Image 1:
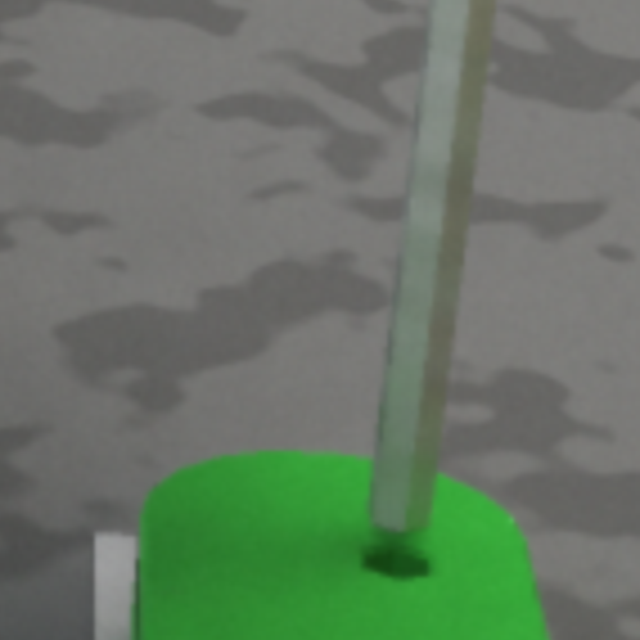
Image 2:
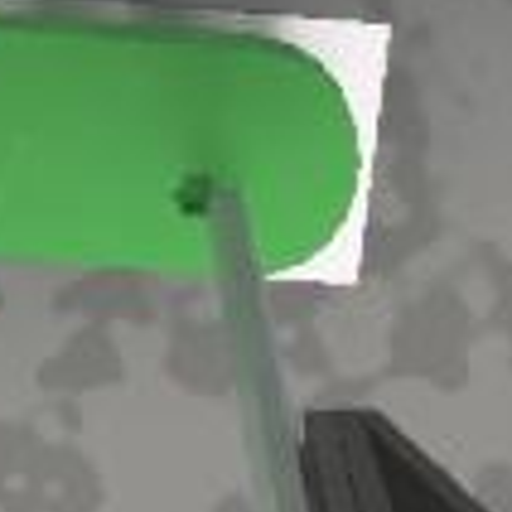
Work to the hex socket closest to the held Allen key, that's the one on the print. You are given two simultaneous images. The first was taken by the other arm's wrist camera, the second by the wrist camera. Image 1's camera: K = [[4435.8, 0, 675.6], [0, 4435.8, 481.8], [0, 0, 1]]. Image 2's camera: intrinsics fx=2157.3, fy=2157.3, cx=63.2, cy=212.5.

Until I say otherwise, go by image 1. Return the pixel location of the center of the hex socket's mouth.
(398, 561)

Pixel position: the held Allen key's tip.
(398, 521)

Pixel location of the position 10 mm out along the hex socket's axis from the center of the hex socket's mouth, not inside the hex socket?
(418, 393)

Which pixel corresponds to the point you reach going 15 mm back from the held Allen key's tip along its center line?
(429, 268)

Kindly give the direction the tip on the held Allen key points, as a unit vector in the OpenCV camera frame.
[-0.14, 0.91, 0.39]

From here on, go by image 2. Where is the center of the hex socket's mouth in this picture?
(196, 197)

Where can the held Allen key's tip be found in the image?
(225, 203)

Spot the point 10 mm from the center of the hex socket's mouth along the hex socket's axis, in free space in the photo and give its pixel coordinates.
(202, 230)

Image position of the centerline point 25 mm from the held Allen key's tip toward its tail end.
(244, 296)

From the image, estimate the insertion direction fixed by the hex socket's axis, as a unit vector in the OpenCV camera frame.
[0.01, -0.30, 0.95]

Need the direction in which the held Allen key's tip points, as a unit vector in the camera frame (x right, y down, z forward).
[0.01, -0.30, 0.95]

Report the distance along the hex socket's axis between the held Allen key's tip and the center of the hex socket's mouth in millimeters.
1.2 mm

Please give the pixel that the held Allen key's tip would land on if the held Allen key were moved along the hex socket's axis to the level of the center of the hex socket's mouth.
(225, 199)

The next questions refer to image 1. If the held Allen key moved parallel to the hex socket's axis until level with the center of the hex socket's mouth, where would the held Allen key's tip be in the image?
(395, 541)

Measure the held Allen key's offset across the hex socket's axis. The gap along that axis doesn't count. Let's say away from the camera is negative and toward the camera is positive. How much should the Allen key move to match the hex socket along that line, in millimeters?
+2.6 mm

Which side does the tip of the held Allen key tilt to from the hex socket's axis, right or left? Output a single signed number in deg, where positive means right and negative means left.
0

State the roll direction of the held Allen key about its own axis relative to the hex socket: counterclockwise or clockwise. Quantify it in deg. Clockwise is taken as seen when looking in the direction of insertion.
Can't tell exactly from this view: somewhere between 15° clockwise and 13° counterclockwise. A closer look or another angle would help.

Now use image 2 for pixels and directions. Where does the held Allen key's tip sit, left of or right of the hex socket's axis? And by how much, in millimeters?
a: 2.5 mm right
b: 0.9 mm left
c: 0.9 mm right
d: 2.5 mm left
a

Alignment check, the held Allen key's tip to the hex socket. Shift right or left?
left
